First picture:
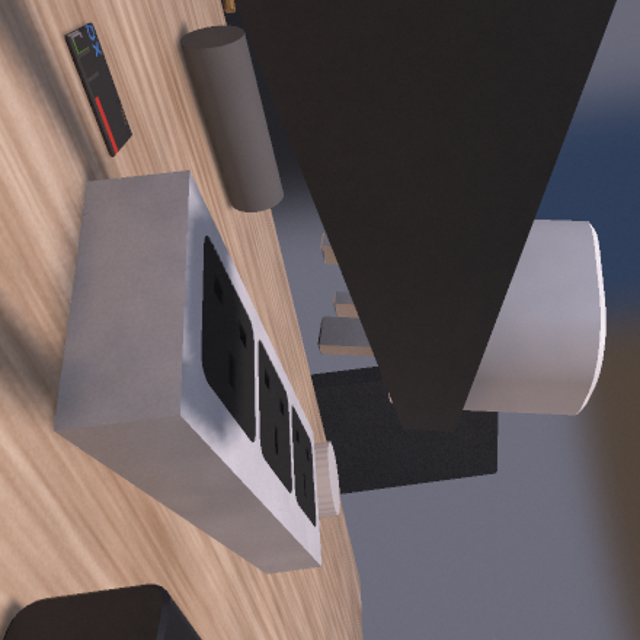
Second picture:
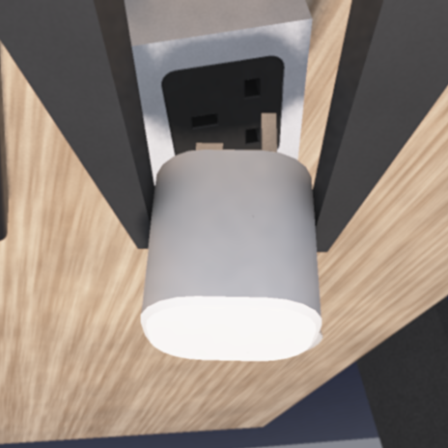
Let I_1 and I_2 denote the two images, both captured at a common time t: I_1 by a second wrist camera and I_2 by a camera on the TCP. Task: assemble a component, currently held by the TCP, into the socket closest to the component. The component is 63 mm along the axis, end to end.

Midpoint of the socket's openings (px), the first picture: (232,345)
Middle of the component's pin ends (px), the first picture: (324,309)
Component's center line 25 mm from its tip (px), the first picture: (427,313)
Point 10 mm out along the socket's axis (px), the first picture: (270,340)
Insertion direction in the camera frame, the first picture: [-0.99, 0.13, -0.04]
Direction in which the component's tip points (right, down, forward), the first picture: [-1.00, -0.04, 0.03]
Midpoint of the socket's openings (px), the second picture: (225,118)
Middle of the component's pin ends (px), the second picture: (234,147)
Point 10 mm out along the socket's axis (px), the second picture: (230,138)
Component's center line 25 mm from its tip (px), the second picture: (233,213)
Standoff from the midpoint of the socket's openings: 26.2 mm
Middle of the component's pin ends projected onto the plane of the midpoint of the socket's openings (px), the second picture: (220,88)
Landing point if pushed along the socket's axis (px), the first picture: (216,322)

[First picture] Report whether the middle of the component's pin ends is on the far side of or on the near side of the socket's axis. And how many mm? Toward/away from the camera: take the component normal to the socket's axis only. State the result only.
11.4 mm to the near side

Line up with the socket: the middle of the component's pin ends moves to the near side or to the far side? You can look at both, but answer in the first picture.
Far side

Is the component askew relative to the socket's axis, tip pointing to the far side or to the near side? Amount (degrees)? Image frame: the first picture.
5° to the far side

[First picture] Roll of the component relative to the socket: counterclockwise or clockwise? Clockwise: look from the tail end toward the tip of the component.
Clockwise

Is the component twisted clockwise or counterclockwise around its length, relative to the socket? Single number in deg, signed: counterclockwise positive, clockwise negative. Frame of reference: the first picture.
-3

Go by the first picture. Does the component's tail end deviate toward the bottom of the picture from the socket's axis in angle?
Yes

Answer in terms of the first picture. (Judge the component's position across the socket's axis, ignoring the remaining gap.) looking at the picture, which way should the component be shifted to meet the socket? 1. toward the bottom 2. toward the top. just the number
1

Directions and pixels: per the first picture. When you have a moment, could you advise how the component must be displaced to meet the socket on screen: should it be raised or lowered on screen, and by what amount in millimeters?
Lowered, 6.2 mm
